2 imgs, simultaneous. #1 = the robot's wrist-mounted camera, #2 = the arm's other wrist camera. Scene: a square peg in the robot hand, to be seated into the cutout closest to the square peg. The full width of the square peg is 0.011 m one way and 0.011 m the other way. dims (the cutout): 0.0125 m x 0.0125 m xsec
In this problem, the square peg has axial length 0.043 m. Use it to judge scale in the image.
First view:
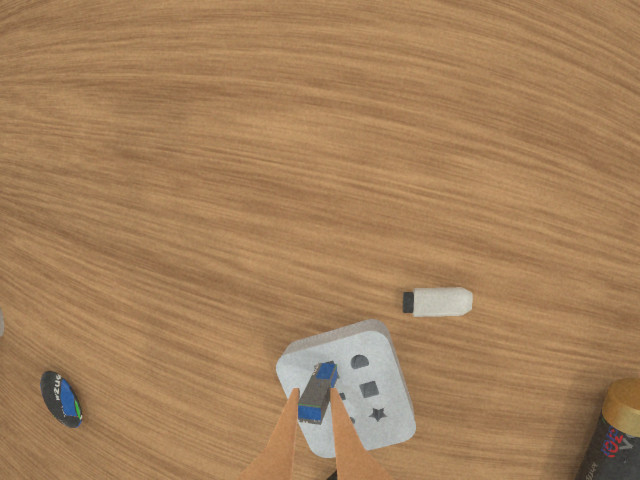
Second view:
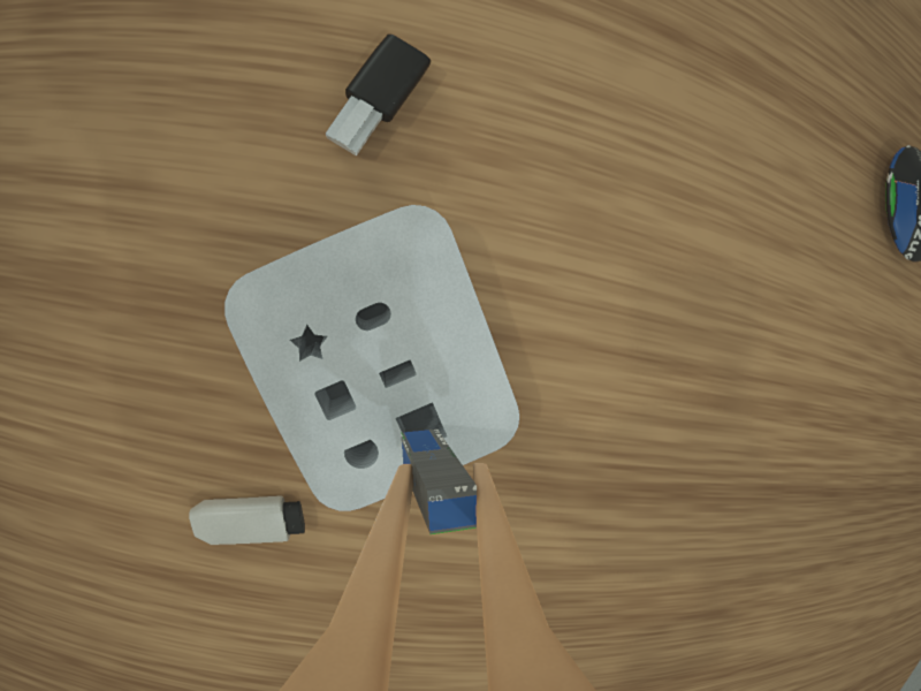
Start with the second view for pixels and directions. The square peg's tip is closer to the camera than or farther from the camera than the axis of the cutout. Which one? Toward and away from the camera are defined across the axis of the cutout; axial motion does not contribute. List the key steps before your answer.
The second view: tip at (420, 448), cutout at (421, 427)
The first view: tip at (327, 371), cutout at (326, 372)
Let g be the gap along the axis, d the offset away from the second view's camera, and s the offset to the right in the second view
s ≈ -2.3 mm
In the second view it looks 5.8 mm out along the axis: 0.37 g + 0.93 d + 0.02 s = 5.8
In the first view it looks -0.3 mm out along the axis: 0.45 g - 0.77 d + 0.45 s = -0.3
Solving: g = 7.4 mm, d = 3.4 mm
So: Farther

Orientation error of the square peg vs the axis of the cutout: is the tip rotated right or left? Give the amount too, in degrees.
Left, 4 degrees

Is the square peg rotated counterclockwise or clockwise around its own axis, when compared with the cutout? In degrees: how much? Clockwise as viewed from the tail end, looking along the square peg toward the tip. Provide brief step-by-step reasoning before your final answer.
Across its tip, its midline runs from (402, 450) to (438, 446)
Matched to the cutout, that would run from (403, 456) to (437, 440)
So it's rolled about 20° clockwise
So: Clockwise, 20 degrees

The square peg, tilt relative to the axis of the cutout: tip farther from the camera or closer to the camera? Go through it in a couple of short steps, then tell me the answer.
Tip at (420, 448)
30 mm back along its center line: (440, 487)
If it were straight, that would be at (434, 495)
The difference has a component of 5.4 px closer to the camera
At about 3.55 px/mm, that's 5.4 / 3.55 = 1.5 mm
Its tail end leans asin(1.5 / 30) = 3° that way, so its tip points farther from the camera
So: Farther
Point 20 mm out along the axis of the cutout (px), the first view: (321, 387)
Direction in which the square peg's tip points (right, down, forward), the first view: [0.23, -0.13, 0.96]
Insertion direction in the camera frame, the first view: [0.17, -0.07, 0.98]
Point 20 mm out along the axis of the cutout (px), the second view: (430, 453)
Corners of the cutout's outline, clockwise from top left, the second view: (395, 418), (432, 402), (447, 436), (410, 452)
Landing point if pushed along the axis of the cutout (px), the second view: (417, 439)
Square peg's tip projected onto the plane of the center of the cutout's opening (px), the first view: (329, 366)

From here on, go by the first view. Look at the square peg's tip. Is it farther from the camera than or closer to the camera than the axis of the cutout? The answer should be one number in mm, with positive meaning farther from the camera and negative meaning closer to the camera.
-4.0

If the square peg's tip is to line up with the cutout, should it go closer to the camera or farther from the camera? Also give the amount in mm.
Farther, 4.0 mm
